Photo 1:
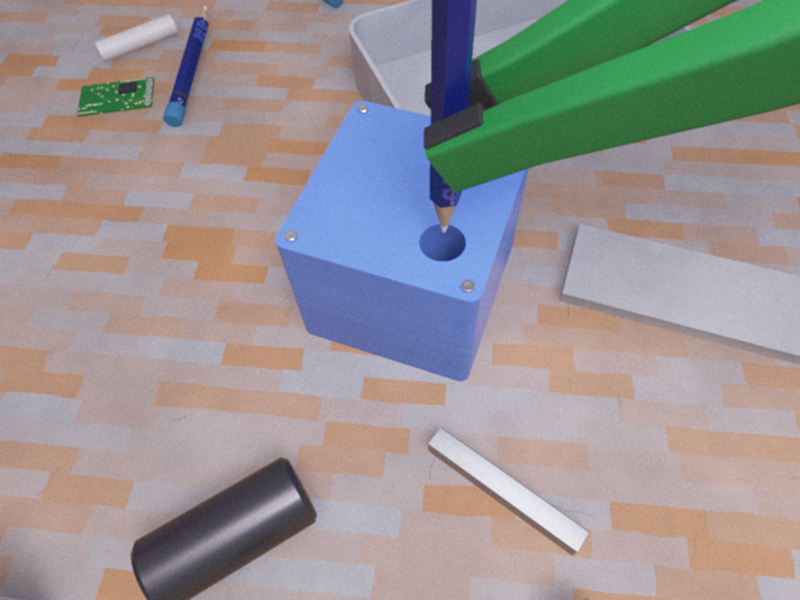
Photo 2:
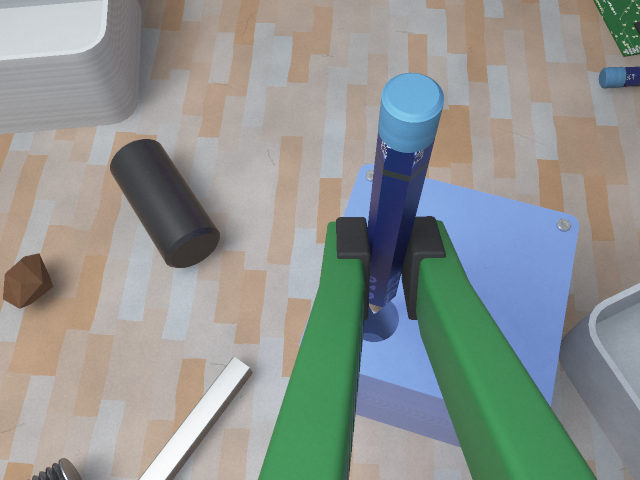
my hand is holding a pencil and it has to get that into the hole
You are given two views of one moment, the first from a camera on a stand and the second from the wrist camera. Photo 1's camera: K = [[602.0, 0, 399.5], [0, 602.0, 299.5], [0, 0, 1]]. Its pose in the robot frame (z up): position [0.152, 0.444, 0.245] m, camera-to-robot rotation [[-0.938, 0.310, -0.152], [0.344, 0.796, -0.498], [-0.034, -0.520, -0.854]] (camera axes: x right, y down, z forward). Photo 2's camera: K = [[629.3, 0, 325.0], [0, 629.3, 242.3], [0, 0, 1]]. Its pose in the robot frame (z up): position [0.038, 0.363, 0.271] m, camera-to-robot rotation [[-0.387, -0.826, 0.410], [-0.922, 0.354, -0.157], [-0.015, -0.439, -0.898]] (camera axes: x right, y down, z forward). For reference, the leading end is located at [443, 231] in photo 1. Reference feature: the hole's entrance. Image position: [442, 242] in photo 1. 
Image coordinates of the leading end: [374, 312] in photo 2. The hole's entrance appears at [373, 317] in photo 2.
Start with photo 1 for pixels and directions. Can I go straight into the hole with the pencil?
Yes. It's lined up and straight, so slide it straight in.
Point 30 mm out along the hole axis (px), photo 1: [445, 186]
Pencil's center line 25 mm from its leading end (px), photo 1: [446, 182]
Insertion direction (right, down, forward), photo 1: [0.03, 0.52, 0.85]
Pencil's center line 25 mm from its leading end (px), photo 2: [379, 283]
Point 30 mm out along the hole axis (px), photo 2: [379, 284]
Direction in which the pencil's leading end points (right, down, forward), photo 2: [0.01, 0.44, 0.90]
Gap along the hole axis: 7 mm
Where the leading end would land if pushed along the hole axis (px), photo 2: [373, 318]
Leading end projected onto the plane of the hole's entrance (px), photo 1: [443, 242]
